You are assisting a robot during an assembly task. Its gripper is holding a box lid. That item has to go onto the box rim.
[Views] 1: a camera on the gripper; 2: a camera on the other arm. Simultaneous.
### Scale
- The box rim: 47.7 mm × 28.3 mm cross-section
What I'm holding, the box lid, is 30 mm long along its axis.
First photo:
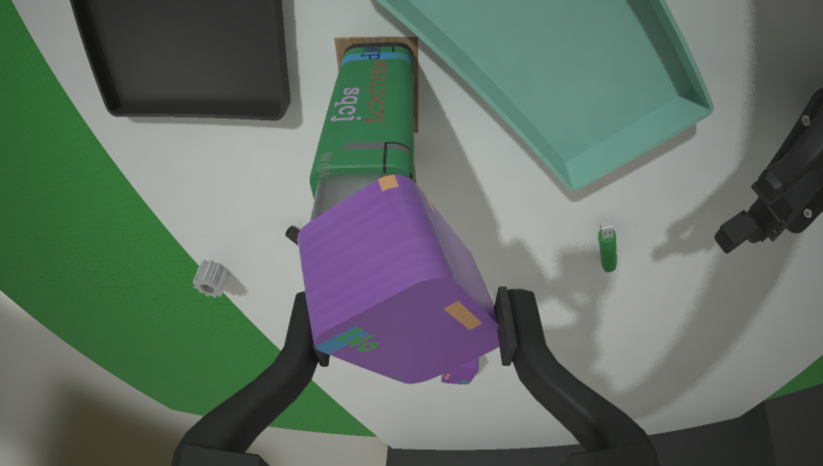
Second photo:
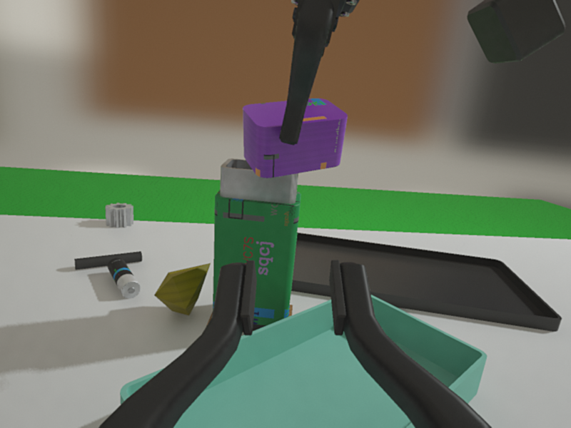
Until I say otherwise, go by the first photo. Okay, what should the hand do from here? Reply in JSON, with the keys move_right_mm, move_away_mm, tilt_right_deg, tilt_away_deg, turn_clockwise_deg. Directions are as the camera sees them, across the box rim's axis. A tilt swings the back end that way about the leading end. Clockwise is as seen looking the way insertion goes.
{"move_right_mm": -9.3, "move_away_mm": 20.4, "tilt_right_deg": -16, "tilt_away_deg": 1, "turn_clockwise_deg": 27}
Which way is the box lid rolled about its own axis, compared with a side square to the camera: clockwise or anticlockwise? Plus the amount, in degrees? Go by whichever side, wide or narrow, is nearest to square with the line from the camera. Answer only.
anticlockwise, 18.7°
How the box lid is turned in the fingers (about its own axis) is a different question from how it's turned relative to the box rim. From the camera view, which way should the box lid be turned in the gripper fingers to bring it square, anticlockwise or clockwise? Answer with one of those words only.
clockwise
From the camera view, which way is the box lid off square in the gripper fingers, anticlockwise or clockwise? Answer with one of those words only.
anticlockwise
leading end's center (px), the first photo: x=394, y=250
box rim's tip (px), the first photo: x=362, y=265
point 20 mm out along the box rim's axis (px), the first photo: x=358, y=319
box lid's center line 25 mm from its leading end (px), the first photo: x=419, y=327
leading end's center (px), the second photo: x=291, y=159
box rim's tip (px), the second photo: x=261, y=166
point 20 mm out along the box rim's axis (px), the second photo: x=263, y=134
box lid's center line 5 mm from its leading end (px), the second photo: x=292, y=151
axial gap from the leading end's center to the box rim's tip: 8.5 mm
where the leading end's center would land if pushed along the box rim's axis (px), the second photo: x=290, y=173
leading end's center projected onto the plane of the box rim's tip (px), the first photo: x=395, y=227
